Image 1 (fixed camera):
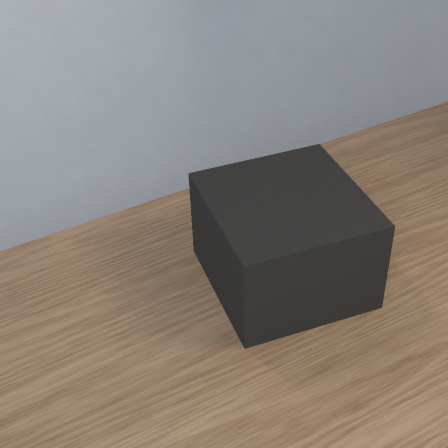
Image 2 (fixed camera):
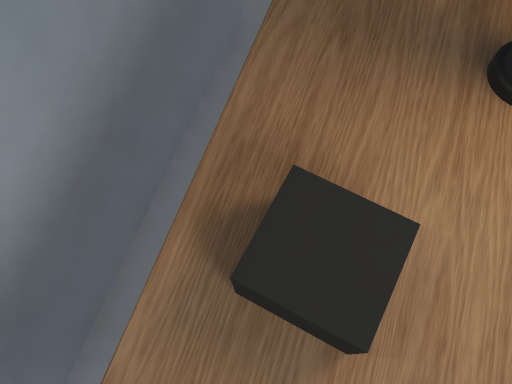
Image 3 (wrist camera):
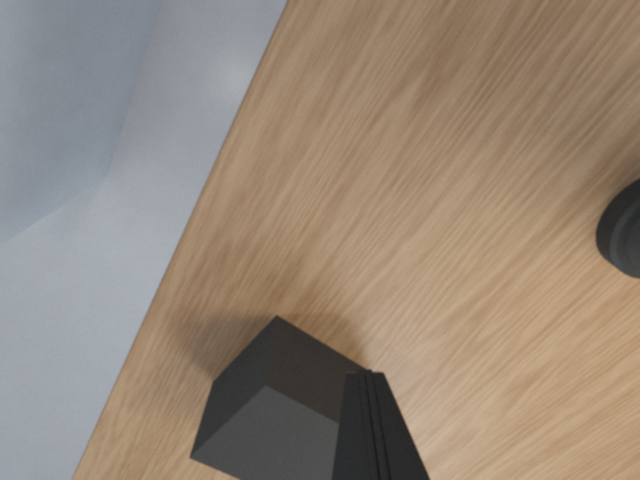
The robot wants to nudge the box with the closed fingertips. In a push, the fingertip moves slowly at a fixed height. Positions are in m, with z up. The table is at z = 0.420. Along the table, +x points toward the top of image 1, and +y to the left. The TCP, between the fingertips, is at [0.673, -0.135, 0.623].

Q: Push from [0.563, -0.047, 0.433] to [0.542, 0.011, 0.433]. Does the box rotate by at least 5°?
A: Yes.
